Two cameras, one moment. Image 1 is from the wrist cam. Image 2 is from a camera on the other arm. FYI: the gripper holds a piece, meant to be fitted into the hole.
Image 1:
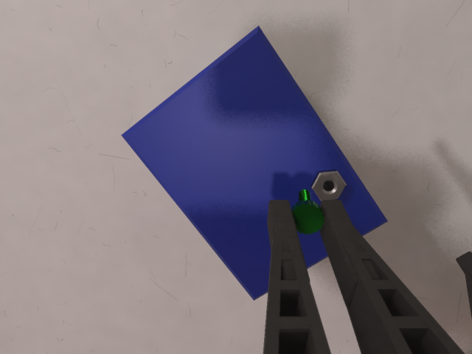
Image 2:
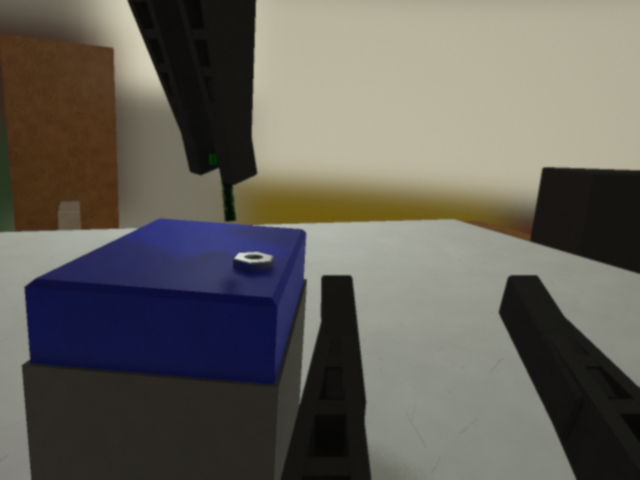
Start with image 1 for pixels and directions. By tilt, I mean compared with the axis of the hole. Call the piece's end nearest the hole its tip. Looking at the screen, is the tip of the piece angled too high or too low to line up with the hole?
Too high

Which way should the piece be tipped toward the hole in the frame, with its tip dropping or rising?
dropping

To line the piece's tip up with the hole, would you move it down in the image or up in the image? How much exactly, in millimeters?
0.2 mm up

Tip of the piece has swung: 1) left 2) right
2

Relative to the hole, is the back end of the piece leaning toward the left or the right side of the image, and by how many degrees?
Toward the left side, 6.9 degrees
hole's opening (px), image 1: (329, 186)
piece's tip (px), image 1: (304, 194)
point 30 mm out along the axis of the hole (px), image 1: (355, 216)
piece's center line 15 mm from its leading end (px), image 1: (306, 211)
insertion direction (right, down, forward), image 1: [0.06, -0.25, 0.97]
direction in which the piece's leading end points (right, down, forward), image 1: [0.18, -0.29, 0.94]
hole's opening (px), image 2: (253, 256)
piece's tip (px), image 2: (230, 220)
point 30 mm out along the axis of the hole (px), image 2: (257, 155)
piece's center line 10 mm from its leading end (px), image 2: (227, 188)
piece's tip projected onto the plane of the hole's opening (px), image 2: (229, 249)
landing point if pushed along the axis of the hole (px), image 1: (300, 186)
